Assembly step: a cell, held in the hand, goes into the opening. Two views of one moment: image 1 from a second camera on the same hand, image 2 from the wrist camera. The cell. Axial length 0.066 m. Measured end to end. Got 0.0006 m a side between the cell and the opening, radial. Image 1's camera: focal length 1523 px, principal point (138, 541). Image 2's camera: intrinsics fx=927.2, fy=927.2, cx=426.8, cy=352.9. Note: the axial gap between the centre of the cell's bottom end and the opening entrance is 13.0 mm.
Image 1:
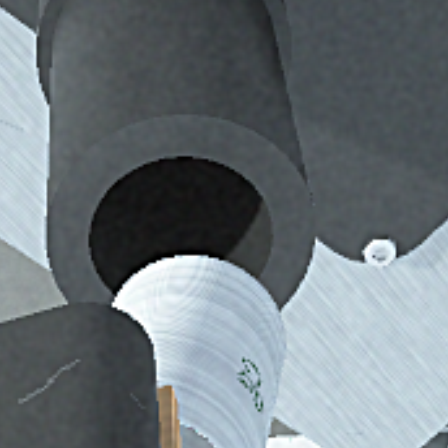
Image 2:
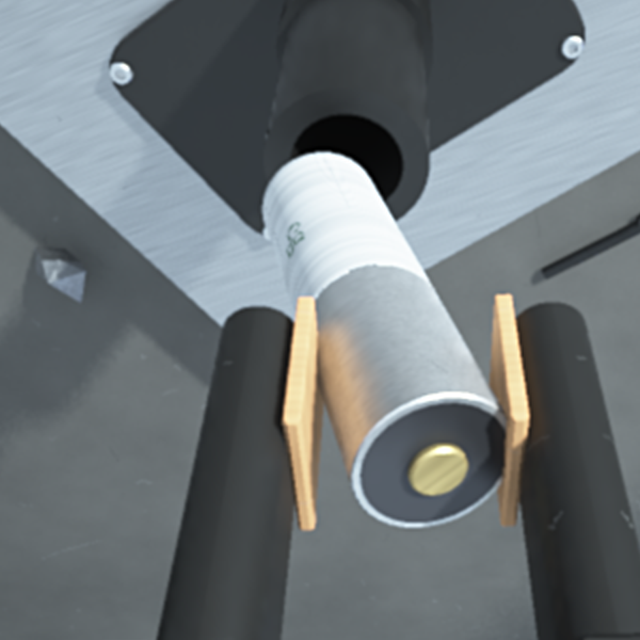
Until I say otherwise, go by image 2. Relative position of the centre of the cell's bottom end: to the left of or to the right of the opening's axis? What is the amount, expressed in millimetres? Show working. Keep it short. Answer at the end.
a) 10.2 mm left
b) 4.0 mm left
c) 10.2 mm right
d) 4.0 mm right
Tip at (319, 206), opening at (347, 165)
Gap along the axis ≈ 13.0 mm
Pushed straight in, it lands at (323, 164)
Its miss has a component of 23.3 px left
Scale that way ≈ 5.86 px/mm
Offset = 23.3 / 5.86 = 4.0 mm
=> b
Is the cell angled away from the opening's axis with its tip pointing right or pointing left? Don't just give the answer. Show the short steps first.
Tip at (319, 206)
50 mm back along its center line: (399, 384)
If it were straight, that would be at (294, 433)
The difference has a component of 98.8 px right
At about 8.36 px/mm, that's 98.8 / 8.36 = 11.8 mm
Its back end leans asin(11.8 / 50) = 14° that way, so its tip points left
=> left
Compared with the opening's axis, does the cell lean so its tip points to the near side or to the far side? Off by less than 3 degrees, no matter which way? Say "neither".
far side
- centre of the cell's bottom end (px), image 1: (195, 341)
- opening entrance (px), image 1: (180, 240)
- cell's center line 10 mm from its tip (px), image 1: (181, 381)
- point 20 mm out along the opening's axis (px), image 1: (190, 349)
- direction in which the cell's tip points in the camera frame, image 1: [0.16, -0.49, 0.86]
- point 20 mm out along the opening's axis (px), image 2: (342, 231)
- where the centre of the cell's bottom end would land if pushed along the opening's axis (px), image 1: (188, 272)
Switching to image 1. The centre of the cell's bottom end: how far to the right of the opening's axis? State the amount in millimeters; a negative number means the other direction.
0.5
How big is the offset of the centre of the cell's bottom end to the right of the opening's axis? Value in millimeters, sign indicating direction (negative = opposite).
0.5
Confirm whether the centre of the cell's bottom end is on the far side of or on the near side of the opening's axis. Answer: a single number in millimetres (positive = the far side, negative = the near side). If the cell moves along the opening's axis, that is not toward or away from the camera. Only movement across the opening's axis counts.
3.9
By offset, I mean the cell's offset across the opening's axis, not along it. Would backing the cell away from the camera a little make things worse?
Yes
